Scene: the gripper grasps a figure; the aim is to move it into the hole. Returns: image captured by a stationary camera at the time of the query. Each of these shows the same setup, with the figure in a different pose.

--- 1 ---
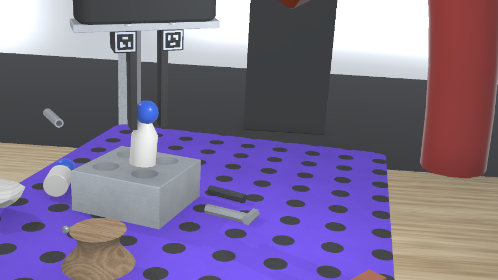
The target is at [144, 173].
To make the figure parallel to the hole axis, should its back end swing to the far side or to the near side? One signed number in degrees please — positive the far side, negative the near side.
-1
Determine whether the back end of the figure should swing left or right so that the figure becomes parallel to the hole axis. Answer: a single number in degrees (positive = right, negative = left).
-4
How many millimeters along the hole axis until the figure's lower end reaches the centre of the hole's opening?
8.5 mm

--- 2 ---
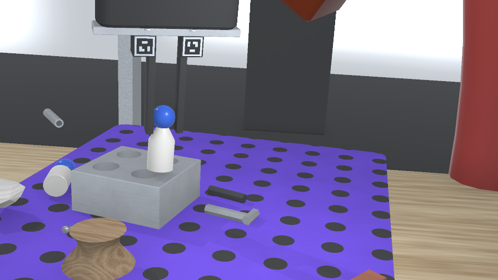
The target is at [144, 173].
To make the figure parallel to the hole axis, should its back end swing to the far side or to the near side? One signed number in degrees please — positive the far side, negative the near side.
-3
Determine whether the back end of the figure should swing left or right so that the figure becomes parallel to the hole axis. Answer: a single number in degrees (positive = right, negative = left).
-3
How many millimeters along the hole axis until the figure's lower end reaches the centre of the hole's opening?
5.3 mm

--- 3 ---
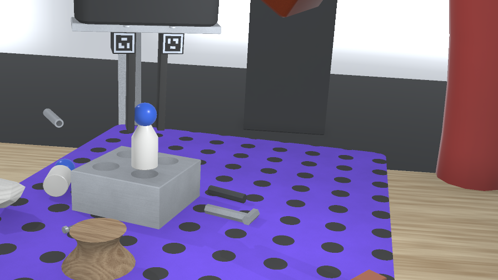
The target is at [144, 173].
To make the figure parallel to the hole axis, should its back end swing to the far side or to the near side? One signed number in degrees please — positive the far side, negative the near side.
0
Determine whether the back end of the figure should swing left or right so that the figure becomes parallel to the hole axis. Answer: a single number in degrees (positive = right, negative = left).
0
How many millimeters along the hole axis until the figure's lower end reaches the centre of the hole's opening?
6.9 mm

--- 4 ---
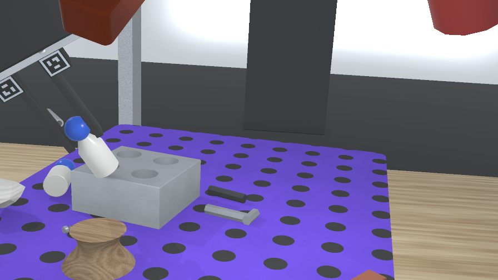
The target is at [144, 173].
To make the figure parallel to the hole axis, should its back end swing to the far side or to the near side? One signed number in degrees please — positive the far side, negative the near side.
16
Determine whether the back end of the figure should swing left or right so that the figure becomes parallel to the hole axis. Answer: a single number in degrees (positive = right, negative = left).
29
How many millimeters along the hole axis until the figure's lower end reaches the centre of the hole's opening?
6.5 mm

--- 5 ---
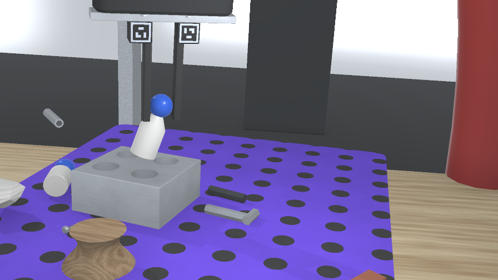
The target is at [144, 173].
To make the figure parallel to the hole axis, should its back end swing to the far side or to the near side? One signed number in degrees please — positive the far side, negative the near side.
-2
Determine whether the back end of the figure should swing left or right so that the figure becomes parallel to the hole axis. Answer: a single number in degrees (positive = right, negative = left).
-20
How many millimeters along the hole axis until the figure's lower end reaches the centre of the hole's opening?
15.9 mm

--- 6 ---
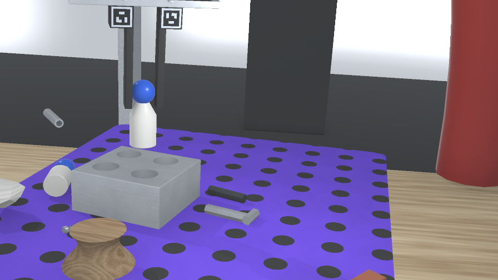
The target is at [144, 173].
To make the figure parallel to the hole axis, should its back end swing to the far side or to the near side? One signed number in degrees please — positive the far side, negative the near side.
0
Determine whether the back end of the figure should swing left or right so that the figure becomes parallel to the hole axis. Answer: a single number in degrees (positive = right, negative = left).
0
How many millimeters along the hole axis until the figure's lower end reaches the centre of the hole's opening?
26.0 mm

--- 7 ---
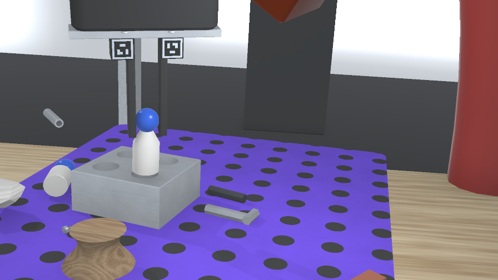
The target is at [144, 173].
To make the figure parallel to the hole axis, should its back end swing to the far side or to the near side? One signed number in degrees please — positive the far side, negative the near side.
5
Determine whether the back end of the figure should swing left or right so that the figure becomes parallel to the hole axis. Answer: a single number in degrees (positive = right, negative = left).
-1
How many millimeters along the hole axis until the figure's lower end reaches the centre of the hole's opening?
4.7 mm

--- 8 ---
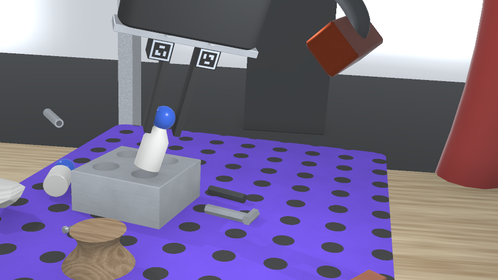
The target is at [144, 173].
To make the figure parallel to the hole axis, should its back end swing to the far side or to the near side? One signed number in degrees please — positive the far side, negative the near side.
-3
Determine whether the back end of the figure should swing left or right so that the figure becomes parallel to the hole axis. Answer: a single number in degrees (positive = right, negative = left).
-18
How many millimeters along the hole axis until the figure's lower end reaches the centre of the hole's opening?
6.6 mm
